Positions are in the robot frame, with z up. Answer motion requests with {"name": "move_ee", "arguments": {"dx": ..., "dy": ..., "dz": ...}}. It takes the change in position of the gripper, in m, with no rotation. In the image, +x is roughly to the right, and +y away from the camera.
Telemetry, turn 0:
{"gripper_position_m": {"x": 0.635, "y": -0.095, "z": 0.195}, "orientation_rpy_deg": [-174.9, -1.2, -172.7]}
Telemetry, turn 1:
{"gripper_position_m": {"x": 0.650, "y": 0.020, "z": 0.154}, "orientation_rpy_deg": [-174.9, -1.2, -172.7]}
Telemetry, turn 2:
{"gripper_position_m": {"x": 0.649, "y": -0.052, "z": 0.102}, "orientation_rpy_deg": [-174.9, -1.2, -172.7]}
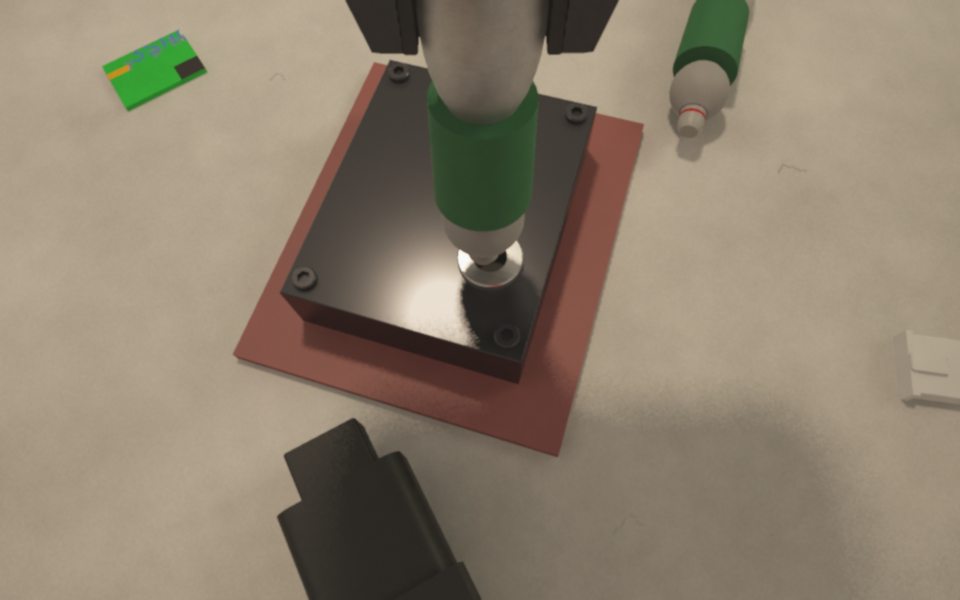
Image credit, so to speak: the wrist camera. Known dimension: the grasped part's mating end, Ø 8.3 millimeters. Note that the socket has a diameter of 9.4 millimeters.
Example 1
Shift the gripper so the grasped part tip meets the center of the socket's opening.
{"name": "move_ee", "arguments": {"dx": 0.001, "dy": 0.003, "dz": -0.006}}

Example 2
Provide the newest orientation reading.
[-174.9, -1.2, -172.7]

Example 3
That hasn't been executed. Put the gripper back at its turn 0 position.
{"name": "move_ee", "arguments": {"dx": -0.014, "dy": -0.043, "dz": 0.093}}
